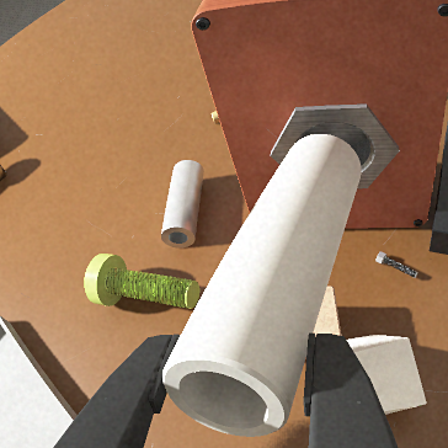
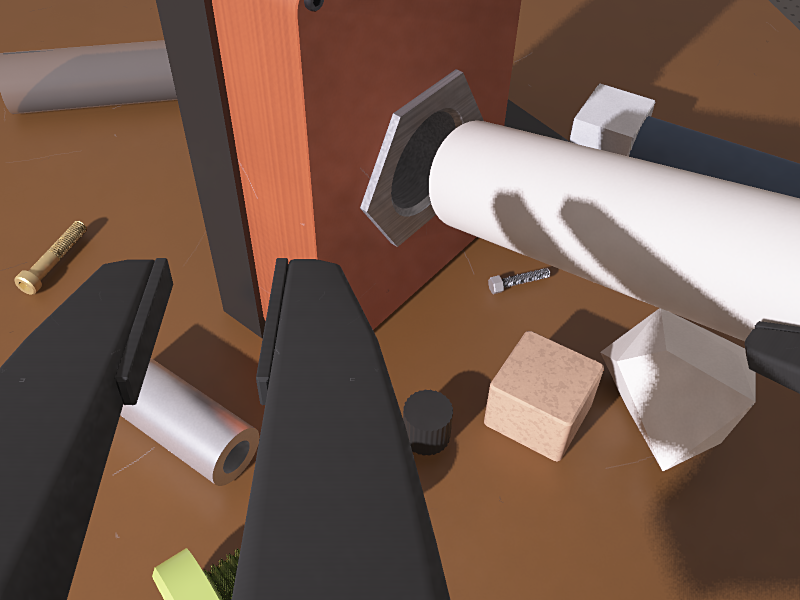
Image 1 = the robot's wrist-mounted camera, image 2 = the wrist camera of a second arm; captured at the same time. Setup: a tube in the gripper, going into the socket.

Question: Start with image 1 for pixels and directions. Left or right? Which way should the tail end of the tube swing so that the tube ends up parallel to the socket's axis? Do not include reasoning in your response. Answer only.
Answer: right

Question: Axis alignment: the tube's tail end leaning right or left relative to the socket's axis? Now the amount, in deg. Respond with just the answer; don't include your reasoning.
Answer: left, 11°

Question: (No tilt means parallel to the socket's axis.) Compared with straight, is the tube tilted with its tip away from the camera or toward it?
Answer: It's tilted with its tip away from the camera.

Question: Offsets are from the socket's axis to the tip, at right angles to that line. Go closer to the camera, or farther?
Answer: Farther.

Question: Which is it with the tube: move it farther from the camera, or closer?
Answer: Move it farther from the camera, 7.8 mm.

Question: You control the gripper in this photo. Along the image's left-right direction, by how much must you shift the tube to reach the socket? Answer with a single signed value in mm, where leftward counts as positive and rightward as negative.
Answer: -4.9 mm

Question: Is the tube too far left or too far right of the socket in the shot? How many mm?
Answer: Left, 4.9 mm
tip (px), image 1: (323, 168)
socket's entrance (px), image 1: (334, 152)
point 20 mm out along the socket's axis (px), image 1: (334, 182)
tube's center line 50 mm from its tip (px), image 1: (294, 229)
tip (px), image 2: (470, 175)
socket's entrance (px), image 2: (428, 163)
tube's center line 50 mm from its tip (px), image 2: (599, 216)
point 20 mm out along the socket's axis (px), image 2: (478, 189)
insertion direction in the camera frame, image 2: [-0.77, -0.48, 0.41]
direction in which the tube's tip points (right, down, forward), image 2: [-0.62, -0.33, 0.71]
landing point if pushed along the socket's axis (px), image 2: (421, 149)
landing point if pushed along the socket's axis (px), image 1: (324, 140)

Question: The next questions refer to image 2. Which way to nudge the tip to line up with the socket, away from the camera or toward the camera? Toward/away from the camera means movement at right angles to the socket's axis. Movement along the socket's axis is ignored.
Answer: away

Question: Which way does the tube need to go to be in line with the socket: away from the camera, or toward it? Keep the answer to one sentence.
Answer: It needs to go away from the camera.
